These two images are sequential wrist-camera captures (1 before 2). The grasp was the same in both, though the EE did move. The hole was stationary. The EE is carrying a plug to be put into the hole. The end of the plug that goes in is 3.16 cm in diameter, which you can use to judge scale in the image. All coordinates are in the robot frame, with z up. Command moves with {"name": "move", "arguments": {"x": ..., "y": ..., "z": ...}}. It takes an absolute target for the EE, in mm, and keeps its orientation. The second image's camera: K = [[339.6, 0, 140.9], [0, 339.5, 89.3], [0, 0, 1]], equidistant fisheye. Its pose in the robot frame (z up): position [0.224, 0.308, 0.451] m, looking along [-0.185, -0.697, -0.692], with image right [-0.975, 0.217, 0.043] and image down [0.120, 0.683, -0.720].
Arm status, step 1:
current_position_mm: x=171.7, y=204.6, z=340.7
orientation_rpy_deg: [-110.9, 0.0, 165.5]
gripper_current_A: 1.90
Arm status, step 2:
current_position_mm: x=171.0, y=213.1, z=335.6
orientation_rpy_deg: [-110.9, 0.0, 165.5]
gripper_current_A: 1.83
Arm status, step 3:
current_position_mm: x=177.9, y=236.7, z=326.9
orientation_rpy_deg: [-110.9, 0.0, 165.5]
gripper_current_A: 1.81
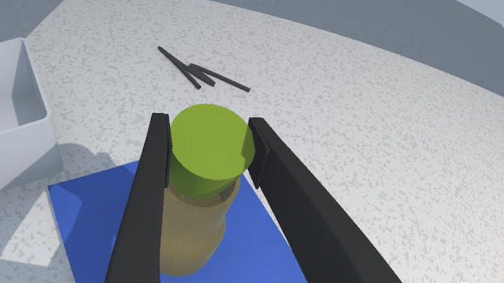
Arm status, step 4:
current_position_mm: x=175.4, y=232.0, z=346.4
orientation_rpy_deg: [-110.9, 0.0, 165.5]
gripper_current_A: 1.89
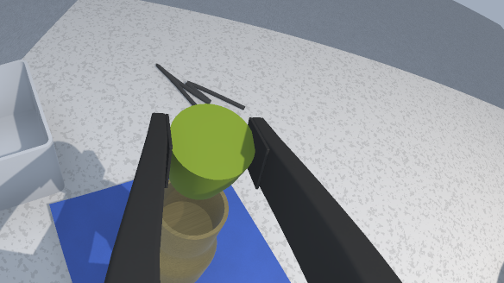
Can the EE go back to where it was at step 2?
{"name": "move", "arguments": {"x": 171.0, "y": 213.1, "z": 335.6}}
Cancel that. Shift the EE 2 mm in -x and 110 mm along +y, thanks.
{"name": "move", "arguments": {"x": 173.4, "y": 342.0, "z": 346.4}}
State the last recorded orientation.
[-110.9, 0.0, 165.5]
